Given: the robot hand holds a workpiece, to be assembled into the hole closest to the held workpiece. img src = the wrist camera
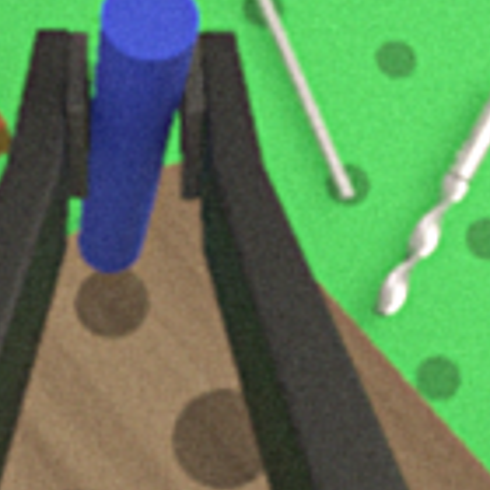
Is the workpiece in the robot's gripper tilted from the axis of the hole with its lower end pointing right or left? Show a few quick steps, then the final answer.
Lower end at [110, 242]
50 mm back along its center line: [131, 121]
If it were straight, that would be at [95, 139]
The difference has a component of 36.1 px right
At about 7.25 px/mm, that's 36.1 / 7.25 = 5.0 mm
Its tail end leans asin(5.0 / 50) = 6° that way, so its lower end points left
Answer: Left
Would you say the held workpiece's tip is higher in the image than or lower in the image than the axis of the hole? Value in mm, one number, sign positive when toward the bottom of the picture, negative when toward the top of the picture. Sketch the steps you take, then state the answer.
Lower end at [110, 242], hole at [109, 302]
Gap along the axis ≈ 40.3 mm
Pushed straight in, it lands at [118, 296]
Its miss has a component of 6.3 px toward the top of the picture
Scale that way ≈ 4.61 px/mm
Offset = 6.3 / 4.61 = 1.4 mm
Answer: -1.4
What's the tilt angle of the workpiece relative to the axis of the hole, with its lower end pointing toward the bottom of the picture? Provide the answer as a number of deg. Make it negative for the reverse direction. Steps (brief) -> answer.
Lower end at [110, 242]
50 mm back along its center line: [131, 121]
If it were straight, that would be at [95, 139]
The difference has a component of 18.6 px toward the top of the picture
At about 6.73 px/mm, that's 18.6 / 6.73 = 2.8 mm
Its tail end leans asin(2.8 / 50) = 3° that way, so its lower end points toward the bottom of the picture
Answer: 3
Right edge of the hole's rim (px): [145, 302]
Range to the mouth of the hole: 24.7 cm
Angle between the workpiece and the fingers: 70°
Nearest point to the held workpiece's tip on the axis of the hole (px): [100, 249]
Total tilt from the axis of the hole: 7°
